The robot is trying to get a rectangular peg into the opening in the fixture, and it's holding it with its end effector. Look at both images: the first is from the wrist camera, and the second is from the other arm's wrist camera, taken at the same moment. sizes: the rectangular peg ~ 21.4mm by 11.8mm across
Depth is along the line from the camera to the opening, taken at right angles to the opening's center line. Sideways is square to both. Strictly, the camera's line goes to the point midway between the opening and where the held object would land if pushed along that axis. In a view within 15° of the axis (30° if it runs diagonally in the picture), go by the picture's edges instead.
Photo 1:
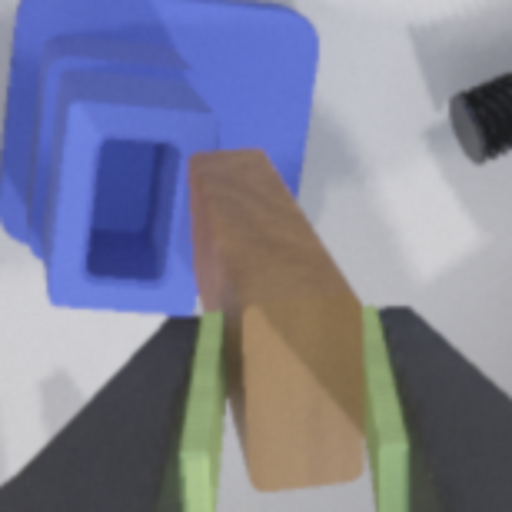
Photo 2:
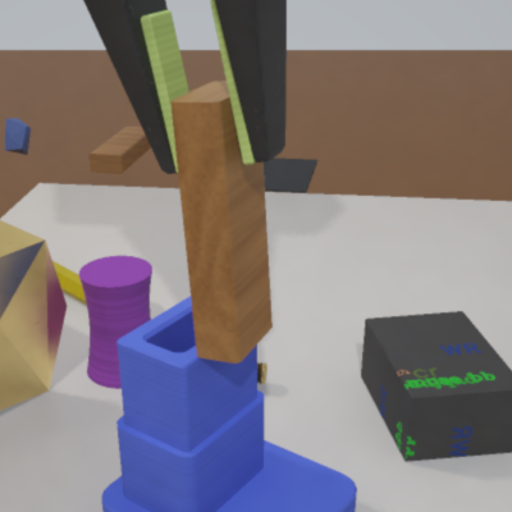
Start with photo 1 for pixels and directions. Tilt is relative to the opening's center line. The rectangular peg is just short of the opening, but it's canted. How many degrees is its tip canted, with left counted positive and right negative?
-4°
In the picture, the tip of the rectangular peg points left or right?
right
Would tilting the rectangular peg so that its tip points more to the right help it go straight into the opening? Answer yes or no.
no
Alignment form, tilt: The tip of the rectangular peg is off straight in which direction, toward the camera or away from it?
The tip is off straight by 3° away from the camera.
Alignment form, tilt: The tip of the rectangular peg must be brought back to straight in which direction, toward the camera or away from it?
The tip must be brought back 3° toward the camera.
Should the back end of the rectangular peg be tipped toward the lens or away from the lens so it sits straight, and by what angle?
Away from the lens, 3°
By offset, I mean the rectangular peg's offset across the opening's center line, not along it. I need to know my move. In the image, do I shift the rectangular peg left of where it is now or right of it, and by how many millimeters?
Left of it, 12.2 mm
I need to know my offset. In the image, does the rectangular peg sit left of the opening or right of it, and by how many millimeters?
Right of it, 12.2 mm
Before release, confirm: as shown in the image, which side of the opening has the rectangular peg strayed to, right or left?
Right
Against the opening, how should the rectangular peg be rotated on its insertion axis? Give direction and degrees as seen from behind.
Clockwise 11°
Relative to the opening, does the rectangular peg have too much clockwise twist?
No.
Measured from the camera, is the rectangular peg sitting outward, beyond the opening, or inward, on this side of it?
Outward
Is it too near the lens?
No
